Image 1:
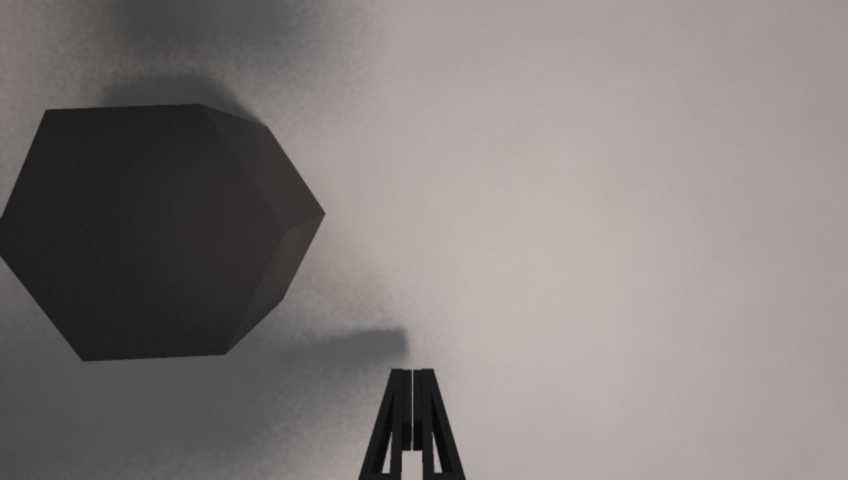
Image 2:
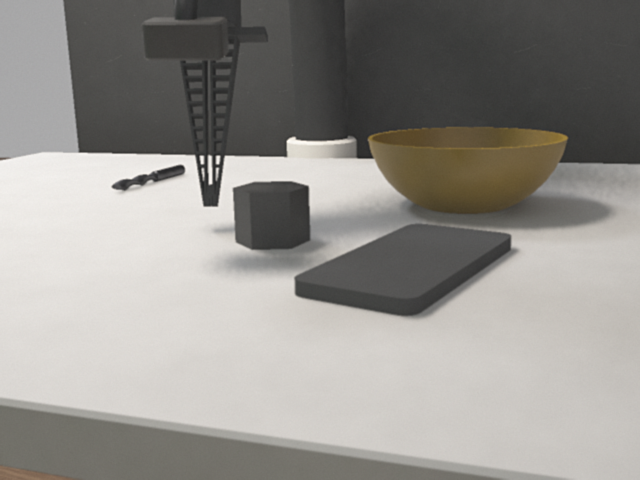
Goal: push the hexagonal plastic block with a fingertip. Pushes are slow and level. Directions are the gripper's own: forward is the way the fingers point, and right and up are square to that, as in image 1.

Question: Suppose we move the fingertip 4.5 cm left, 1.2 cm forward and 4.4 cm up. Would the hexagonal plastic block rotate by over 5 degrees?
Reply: Yes
